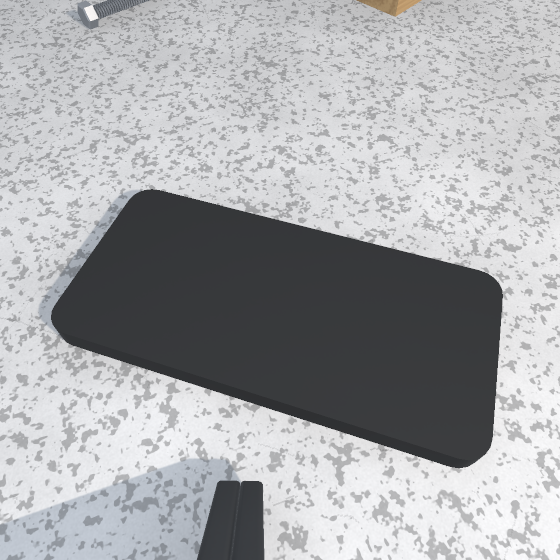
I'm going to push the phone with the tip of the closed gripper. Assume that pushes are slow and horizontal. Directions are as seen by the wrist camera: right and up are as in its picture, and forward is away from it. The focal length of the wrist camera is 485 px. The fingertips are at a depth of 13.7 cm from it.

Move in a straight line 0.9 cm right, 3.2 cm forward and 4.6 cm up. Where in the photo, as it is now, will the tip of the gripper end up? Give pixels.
(273, 322)

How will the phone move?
It slides along with almost no turn.
